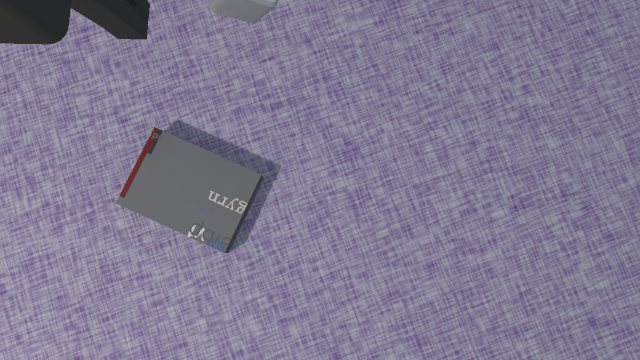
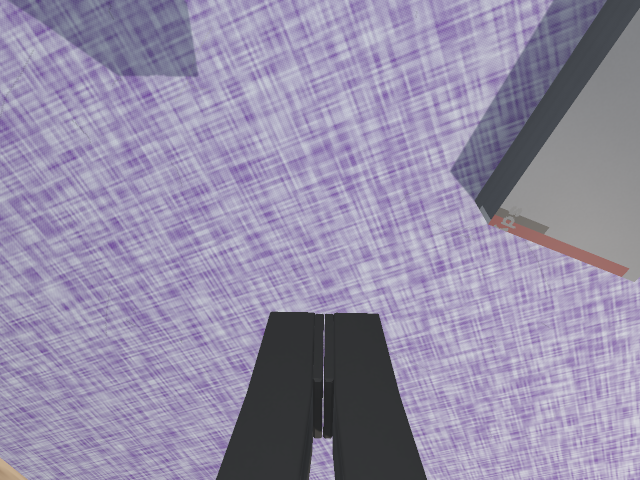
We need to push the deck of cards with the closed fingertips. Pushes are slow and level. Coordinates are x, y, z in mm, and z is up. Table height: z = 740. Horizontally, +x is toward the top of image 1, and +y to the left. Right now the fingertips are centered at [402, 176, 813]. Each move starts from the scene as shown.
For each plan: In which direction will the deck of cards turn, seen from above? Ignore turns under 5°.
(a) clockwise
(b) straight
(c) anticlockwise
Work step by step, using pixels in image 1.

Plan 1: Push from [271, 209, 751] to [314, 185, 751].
Center of mass: [191, 190]
Path: [109, 234] to [146, 175]
Looking along the push, its line passes 34 mm left of the center of mass.
Pushing on the left turns it clockwise.
Answer: a

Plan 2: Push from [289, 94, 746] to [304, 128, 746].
Center of mass: [191, 190]
Path: [271, 210] to [225, 189]
Looking along the push, its line passes 11 mm right of the center of mass.
Pushing on the right turns it counterclockwise.
Answer: c
